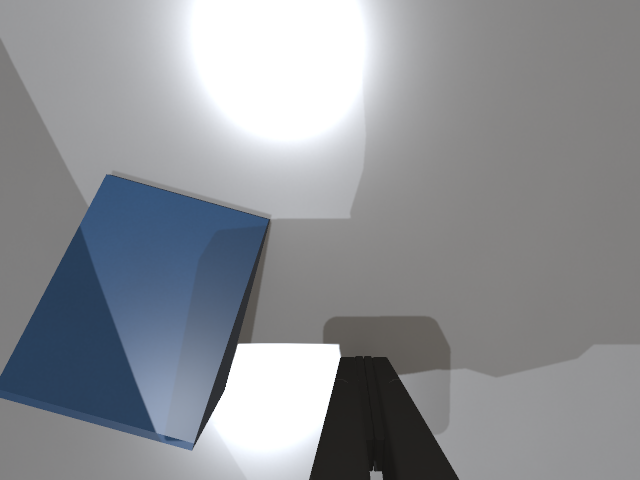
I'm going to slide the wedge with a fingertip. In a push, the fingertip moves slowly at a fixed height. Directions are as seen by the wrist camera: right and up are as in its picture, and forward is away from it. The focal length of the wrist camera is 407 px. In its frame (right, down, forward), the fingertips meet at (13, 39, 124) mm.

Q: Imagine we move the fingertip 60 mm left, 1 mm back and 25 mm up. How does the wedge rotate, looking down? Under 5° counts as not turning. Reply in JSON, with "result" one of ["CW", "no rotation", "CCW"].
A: {"result": "CCW"}

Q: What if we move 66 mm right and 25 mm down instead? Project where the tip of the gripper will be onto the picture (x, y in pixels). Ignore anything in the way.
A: (581, 451)
